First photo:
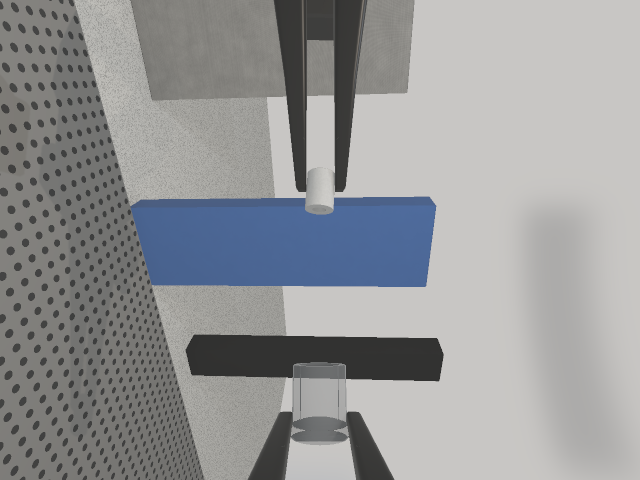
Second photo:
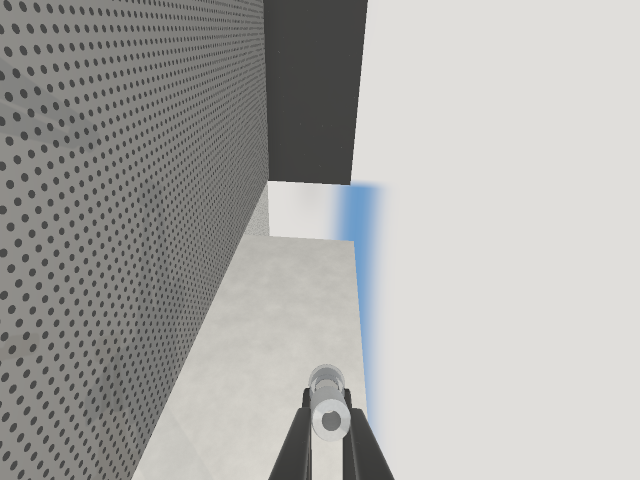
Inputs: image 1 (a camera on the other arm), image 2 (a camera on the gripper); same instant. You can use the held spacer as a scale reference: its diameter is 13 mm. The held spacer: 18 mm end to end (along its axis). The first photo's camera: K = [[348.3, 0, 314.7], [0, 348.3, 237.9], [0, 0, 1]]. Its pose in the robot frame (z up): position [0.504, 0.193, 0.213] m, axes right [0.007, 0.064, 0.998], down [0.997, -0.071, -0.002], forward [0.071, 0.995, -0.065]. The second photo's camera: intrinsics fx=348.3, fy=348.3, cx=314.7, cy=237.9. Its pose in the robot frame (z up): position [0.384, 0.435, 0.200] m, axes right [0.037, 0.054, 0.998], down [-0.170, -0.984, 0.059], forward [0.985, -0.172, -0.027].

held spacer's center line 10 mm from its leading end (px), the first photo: (320, 189)
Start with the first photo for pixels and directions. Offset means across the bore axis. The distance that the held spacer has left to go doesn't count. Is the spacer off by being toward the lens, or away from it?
Away from the lens, 12 mm.
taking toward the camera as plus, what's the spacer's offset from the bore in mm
-12 mm
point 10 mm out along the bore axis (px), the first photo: (319, 336)
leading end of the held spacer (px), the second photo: (327, 404)
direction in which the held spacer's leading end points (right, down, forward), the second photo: [-0.03, 0.17, 0.98]
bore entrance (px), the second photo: (326, 392)
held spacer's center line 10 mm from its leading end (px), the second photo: (329, 412)
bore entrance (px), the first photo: (319, 364)
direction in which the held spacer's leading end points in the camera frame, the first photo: [-0.06, 0.96, -0.27]
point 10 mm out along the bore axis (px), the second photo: (326, 397)
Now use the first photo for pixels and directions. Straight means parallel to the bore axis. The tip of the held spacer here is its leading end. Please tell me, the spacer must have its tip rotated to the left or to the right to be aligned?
To the right.
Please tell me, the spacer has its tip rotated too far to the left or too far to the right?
Too far to the left.
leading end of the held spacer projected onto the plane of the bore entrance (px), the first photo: (319, 362)
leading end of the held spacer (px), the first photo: (319, 209)
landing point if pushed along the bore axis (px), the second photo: (327, 369)
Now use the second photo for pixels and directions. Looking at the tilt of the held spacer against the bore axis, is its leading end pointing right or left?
left
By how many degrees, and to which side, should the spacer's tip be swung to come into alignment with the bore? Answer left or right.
4 degrees, right
